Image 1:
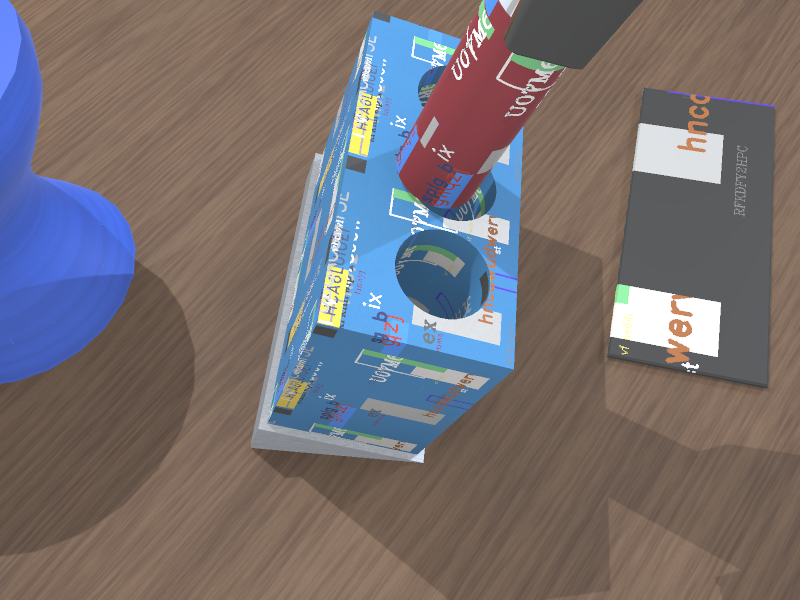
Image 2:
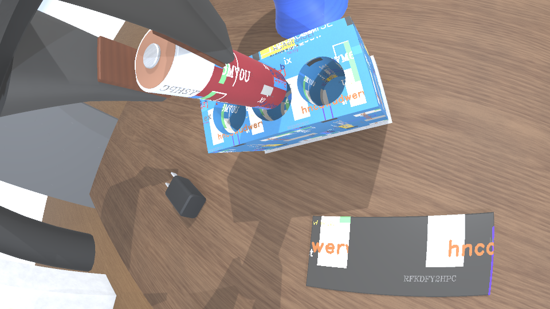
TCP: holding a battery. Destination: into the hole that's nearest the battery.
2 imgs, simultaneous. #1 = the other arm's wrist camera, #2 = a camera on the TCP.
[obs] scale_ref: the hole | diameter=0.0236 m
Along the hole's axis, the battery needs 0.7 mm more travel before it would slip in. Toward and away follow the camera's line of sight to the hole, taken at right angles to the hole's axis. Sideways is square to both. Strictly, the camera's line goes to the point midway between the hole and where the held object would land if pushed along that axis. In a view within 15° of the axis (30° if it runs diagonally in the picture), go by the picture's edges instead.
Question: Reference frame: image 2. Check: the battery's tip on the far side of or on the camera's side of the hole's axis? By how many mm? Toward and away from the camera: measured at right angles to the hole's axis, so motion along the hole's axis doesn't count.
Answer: 3 mm to the far side
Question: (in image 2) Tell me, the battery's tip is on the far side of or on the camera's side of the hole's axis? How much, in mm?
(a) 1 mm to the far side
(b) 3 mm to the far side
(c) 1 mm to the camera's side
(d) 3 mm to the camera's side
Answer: b
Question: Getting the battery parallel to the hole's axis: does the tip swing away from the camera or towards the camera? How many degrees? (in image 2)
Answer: 3° towards
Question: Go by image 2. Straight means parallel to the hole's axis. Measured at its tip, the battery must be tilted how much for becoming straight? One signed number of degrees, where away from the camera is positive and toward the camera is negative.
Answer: -3°
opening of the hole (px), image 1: [452, 180]
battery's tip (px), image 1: [435, 173]
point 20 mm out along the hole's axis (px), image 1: [483, 129]
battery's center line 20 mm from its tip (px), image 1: [469, 120]
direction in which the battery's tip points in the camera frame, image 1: [-0.34, 0.46, 0.82]
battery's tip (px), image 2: [267, 88]
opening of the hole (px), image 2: [270, 97]
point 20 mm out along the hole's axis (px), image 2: [247, 90]
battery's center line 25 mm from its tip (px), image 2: [240, 80]
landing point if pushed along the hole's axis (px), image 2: [268, 89]
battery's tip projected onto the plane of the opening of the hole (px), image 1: [434, 175]
